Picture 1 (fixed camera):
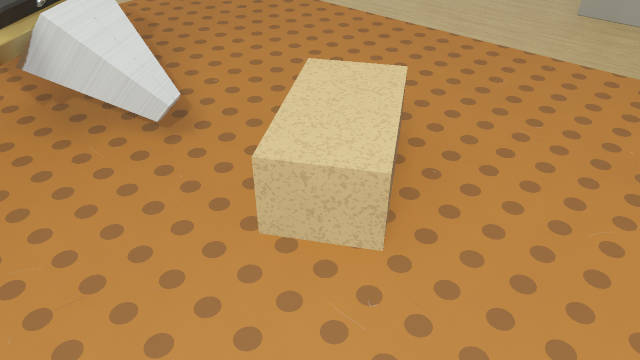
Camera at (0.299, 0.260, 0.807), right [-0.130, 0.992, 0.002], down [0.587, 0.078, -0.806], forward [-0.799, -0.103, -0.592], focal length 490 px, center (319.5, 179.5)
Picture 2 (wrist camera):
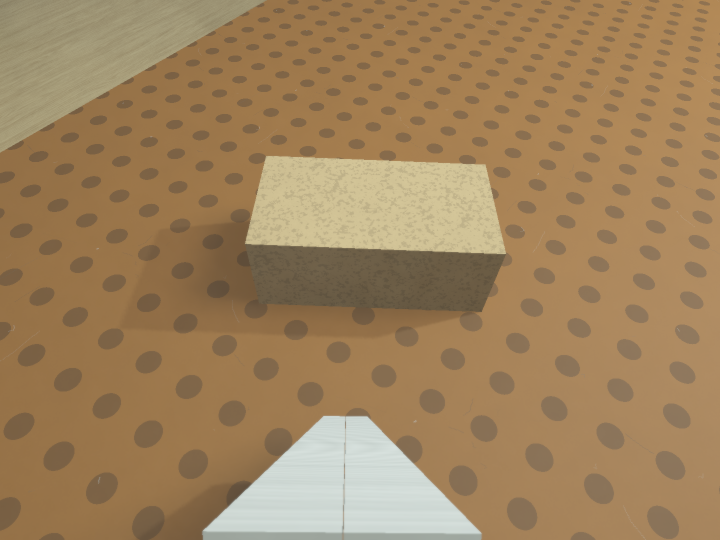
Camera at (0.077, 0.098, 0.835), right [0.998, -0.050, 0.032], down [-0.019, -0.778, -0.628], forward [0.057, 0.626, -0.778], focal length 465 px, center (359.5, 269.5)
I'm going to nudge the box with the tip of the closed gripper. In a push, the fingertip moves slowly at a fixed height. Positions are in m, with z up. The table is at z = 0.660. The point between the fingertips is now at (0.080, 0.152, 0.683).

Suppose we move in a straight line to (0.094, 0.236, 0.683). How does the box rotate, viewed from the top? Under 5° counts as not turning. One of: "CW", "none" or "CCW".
none

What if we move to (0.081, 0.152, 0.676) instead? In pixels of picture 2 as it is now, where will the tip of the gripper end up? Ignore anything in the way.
(348, 441)

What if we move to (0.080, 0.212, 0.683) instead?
(340, 287)
